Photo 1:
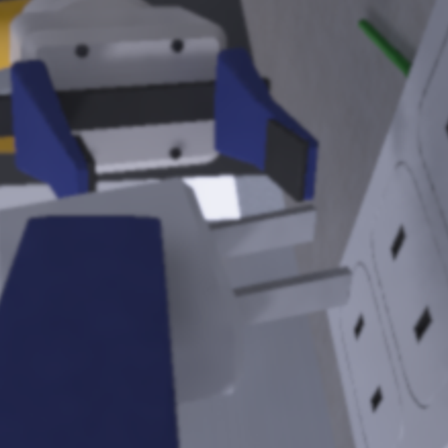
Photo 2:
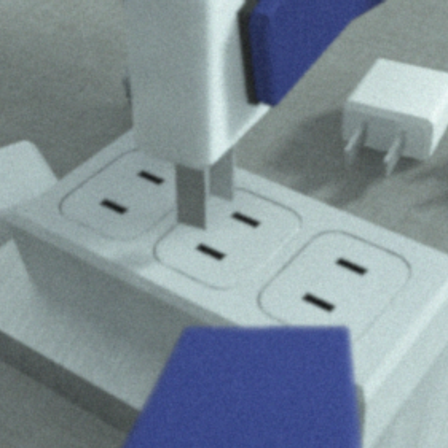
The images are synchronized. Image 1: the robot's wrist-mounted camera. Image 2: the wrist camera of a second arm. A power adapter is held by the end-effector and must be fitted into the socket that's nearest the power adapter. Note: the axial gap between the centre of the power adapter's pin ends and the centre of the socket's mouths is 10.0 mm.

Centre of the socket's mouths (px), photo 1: (409, 282)
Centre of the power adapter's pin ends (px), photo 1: (331, 252)
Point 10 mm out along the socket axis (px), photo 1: (337, 285)
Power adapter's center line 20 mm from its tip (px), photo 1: (195, 278)
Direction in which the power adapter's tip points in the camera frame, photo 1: [0.98, -0.17, 0.10]
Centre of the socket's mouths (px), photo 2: (228, 235)
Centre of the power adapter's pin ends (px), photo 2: (207, 211)
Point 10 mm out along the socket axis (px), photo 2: (223, 199)
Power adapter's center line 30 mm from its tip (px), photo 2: (205, 66)
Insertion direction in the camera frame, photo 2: [-0.01, 0.62, 0.79]
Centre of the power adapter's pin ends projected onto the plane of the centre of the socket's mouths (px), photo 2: (212, 247)
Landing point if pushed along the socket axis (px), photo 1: (401, 249)
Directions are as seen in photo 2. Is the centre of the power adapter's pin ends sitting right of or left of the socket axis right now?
Left
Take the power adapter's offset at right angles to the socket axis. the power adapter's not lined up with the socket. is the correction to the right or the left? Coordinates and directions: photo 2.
to the right
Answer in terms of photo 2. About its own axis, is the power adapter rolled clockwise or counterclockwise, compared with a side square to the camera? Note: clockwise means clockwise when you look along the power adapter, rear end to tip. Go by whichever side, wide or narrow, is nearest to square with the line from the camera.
Clockwise
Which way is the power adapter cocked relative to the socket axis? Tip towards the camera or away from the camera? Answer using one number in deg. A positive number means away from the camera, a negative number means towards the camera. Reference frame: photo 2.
-7
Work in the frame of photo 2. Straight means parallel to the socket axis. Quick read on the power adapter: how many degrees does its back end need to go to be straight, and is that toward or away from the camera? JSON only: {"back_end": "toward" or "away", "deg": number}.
{"back_end": "toward", "deg": 7}
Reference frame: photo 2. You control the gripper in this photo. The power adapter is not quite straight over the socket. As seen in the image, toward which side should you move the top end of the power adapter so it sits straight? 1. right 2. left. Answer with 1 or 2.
2
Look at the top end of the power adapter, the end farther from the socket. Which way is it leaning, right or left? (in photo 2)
Right
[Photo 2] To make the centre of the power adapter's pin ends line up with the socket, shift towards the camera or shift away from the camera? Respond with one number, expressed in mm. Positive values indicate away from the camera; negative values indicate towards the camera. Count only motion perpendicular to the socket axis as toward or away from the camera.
3.4
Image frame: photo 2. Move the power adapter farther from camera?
Yes
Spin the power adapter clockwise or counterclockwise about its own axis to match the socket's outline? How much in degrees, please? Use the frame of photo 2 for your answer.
Clockwise, 13°
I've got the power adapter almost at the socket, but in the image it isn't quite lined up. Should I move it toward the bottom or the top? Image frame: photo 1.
bottom
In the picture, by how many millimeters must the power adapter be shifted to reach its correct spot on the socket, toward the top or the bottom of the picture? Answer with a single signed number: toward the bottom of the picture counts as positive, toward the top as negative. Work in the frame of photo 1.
+4.6 mm
